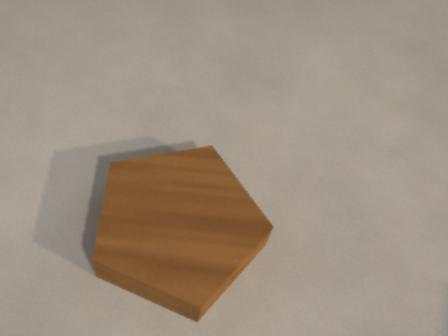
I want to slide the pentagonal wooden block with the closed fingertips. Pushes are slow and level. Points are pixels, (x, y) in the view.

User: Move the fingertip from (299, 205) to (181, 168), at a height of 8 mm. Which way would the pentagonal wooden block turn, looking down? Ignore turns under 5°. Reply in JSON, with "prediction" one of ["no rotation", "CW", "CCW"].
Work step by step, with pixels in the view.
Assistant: In the view, it goes mostly left.
The center of mass is at (176, 226).
The push's line passes above the center of mass.
Pushing left, above the center of mass, turns it counterclockwise.
Answer: {"prediction": "CCW"}
